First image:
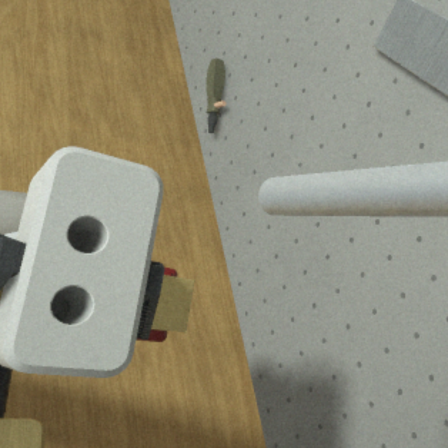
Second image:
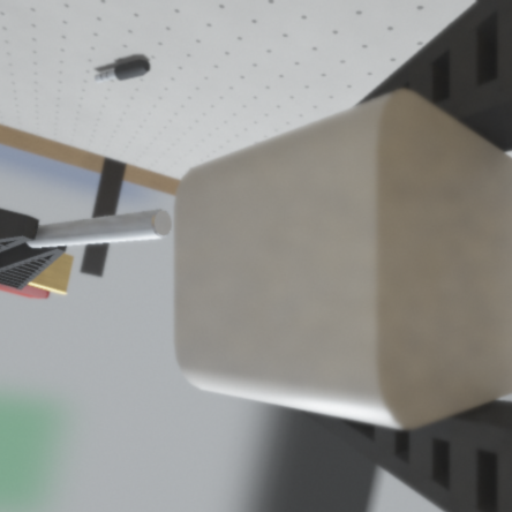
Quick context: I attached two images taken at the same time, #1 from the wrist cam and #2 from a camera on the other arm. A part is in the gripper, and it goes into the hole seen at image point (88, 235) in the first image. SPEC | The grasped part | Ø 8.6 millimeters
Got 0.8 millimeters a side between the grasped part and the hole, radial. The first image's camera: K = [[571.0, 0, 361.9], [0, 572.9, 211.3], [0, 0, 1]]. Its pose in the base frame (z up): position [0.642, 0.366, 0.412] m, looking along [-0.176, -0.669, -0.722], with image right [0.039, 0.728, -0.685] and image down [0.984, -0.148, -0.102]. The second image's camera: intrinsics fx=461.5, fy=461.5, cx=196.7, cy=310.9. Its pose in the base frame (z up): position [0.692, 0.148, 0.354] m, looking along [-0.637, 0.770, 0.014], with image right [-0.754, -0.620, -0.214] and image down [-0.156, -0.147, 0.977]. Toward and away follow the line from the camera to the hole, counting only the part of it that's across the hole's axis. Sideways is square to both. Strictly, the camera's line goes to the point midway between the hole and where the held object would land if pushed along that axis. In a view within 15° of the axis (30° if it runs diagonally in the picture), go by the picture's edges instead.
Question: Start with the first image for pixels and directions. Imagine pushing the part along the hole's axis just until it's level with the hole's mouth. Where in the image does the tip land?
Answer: (175, 232)
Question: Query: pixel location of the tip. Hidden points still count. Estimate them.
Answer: (274, 196)
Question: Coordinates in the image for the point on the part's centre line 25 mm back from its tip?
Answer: (341, 193)
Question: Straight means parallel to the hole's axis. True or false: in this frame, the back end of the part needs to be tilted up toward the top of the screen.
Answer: True
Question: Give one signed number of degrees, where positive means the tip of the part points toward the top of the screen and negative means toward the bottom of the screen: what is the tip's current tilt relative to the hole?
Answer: 9
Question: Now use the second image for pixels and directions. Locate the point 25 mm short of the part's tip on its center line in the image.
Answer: (110, 228)
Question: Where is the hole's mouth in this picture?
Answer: (324, 299)
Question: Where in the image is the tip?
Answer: (163, 223)
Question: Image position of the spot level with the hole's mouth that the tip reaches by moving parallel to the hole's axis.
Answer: (342, 179)
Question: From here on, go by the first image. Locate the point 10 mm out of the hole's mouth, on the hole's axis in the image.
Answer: (97, 230)
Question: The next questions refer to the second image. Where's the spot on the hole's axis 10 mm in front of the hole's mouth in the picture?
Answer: (283, 300)
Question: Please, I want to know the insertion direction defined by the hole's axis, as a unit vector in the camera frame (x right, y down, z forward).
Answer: [0.65, 0.00, -0.76]
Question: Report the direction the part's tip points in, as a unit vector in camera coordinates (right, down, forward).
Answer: [0.75, 0.05, -0.65]
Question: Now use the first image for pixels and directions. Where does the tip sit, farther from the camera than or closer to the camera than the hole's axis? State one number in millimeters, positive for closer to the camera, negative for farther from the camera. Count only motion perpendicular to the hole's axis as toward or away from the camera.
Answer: -23.1
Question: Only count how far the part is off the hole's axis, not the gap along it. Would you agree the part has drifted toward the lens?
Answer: No
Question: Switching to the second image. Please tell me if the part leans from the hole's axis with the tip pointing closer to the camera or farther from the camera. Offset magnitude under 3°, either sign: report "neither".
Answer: farther
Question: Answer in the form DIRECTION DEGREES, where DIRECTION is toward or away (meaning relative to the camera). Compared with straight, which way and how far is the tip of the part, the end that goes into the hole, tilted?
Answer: away 8
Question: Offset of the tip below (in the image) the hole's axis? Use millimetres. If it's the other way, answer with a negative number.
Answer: -22.8
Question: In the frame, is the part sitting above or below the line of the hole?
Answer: Above
